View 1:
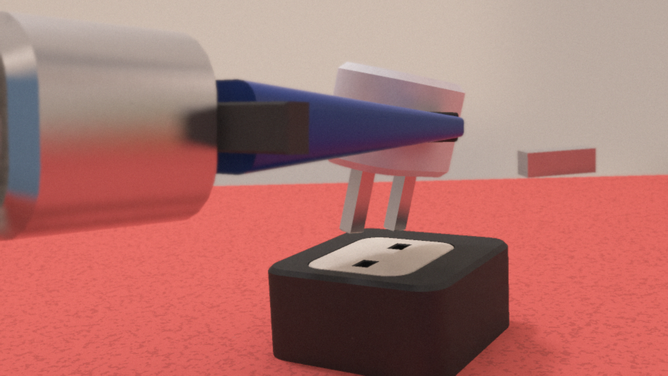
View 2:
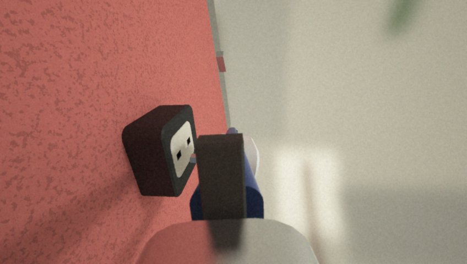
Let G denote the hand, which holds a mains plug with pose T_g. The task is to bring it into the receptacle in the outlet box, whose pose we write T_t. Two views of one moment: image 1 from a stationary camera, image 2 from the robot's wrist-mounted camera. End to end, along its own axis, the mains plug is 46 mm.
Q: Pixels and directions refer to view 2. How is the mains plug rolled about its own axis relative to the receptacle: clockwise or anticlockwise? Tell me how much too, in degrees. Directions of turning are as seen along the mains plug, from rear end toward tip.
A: Clockwise, 8 deg
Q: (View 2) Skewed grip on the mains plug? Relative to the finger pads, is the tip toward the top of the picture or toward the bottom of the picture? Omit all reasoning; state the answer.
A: Up
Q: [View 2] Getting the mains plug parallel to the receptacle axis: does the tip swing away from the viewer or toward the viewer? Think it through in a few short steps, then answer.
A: If it were straight, the mains plug would be seen about 71° from end-on
It's seen about 84° from end-on
Its rear end leans 84 - 71 = 13° away from the viewer, so its tip points toward the viewer
Answer: Away
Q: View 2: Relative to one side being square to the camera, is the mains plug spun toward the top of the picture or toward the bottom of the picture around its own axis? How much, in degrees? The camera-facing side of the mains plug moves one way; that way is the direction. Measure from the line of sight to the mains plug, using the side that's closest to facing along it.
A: Down, 25 deg
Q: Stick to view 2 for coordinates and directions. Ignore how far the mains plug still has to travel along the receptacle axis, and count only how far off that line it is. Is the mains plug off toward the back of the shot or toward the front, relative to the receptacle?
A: Toward the front
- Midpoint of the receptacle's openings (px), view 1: (383, 254)
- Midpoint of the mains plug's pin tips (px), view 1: (373, 230)
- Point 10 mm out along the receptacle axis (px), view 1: (381, 222)
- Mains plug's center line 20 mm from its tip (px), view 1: (387, 163)
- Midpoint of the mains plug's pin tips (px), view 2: (192, 151)
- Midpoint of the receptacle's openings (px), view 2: (184, 147)
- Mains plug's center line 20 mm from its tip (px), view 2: (219, 153)
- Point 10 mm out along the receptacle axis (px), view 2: (196, 147)
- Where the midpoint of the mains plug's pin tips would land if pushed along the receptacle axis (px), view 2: (181, 151)
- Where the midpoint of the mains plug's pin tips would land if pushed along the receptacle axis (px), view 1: (374, 259)
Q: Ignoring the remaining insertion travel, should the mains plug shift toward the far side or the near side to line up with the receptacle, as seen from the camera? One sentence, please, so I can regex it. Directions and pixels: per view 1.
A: It should shift toward the far side.
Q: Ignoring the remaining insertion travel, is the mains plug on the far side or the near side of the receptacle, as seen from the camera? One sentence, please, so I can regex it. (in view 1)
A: It is on the near side.
